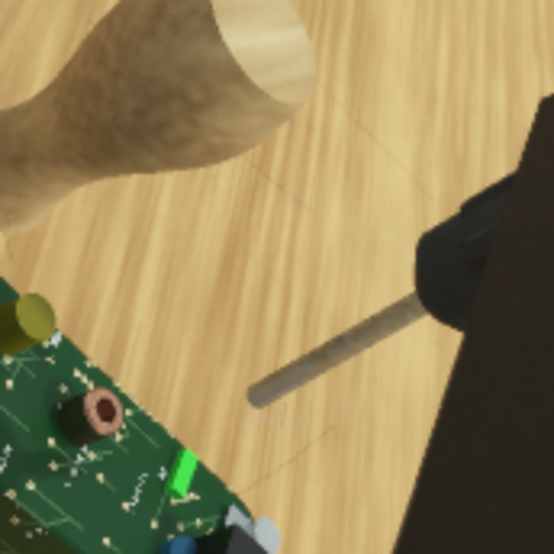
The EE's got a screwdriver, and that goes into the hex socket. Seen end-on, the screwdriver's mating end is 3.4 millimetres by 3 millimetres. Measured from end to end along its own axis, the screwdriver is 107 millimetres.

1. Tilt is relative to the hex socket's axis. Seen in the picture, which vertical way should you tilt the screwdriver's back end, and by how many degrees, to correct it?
Down, 6°
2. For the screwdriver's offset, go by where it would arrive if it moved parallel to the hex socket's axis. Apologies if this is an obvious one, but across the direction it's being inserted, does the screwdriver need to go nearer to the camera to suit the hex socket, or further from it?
nearer
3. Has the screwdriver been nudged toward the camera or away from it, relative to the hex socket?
Away from it
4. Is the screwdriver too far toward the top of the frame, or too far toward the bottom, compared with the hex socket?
Too far toward the bottom
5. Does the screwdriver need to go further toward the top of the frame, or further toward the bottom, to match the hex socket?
Further toward the top
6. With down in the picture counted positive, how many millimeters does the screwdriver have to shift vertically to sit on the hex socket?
-6.4 mm
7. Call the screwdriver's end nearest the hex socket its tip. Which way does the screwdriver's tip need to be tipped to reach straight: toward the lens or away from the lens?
Toward the lens, by 4°.
